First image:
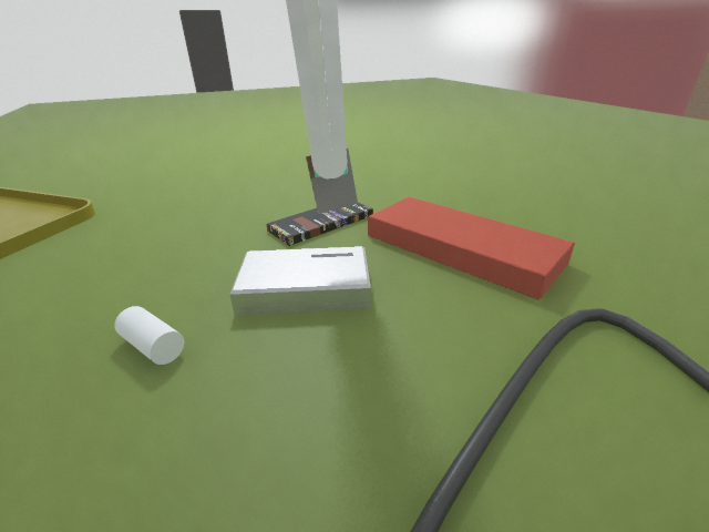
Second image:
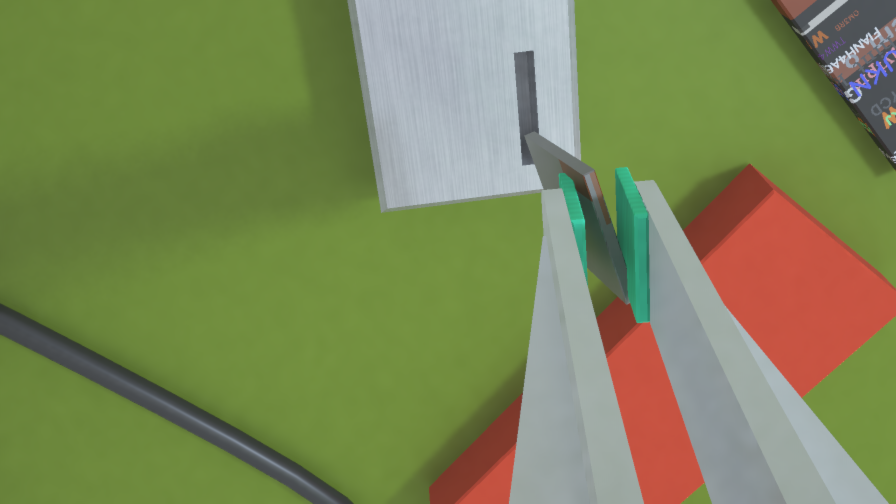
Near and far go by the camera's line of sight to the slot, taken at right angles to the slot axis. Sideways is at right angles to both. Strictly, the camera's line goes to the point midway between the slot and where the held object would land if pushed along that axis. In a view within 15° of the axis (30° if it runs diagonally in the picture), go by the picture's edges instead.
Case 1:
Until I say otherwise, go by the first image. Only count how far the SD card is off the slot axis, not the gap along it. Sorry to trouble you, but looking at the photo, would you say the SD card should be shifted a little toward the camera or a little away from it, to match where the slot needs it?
away

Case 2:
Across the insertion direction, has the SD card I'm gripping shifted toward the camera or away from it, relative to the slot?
It has shifted toward the camera.

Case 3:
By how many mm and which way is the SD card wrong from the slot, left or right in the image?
5.0 mm right

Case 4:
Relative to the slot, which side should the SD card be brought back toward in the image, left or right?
Left

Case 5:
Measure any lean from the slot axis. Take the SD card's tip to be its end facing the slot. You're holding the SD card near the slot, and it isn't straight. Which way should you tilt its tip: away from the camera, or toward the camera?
away

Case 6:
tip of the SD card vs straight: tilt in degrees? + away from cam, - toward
-10°

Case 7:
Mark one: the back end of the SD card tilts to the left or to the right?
left

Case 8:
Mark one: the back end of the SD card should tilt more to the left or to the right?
right
